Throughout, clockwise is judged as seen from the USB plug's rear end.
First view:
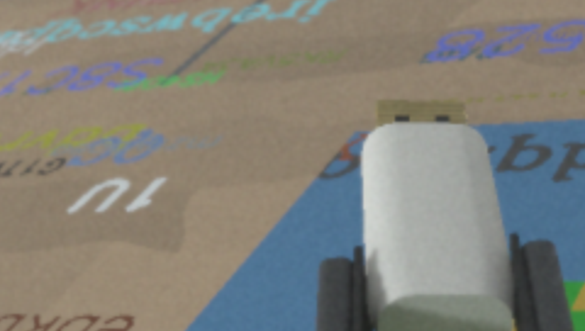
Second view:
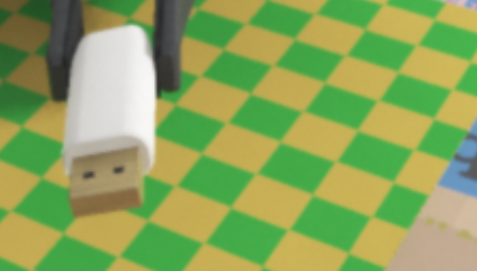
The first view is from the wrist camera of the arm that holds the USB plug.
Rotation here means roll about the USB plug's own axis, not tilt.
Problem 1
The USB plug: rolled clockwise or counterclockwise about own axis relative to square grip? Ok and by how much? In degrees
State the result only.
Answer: Clockwise, 7°
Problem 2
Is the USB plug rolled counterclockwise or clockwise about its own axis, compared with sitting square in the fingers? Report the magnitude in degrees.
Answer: Clockwise, 7°
